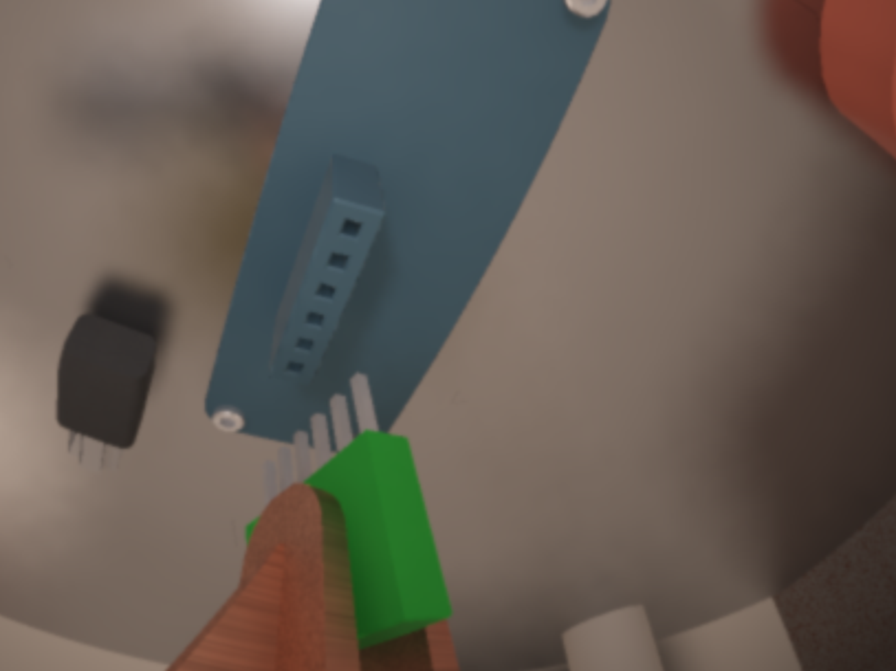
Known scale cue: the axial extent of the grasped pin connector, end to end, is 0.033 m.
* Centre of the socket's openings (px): [320, 306]
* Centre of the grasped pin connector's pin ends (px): [309, 425]
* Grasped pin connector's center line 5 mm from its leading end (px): [312, 454]
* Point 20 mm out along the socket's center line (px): [317, 425]
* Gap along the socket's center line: 7 mm
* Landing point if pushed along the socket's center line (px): [310, 391]

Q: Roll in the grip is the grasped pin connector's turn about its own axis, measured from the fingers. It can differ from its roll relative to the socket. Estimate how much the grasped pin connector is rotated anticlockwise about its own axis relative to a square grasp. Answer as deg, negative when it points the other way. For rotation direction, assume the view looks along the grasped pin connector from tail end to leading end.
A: 2

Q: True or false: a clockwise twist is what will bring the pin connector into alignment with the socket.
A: False

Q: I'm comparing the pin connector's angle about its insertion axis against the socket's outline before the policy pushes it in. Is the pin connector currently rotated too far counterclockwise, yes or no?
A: No.

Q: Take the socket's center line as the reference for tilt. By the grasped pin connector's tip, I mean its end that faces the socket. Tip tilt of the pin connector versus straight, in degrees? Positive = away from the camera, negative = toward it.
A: -5°

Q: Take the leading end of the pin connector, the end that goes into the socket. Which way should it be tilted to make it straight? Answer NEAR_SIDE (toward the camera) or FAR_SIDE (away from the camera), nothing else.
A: FAR_SIDE

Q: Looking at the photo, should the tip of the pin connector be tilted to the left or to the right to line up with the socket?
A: To the right.

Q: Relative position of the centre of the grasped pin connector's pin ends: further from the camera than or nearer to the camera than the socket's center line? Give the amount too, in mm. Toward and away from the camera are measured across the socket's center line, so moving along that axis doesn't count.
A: Further, 17 mm

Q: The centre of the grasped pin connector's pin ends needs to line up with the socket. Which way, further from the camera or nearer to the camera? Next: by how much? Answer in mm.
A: Nearer, 17 mm

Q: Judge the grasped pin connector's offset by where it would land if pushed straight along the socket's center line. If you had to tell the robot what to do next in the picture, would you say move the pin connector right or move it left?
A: I'd say move it right.
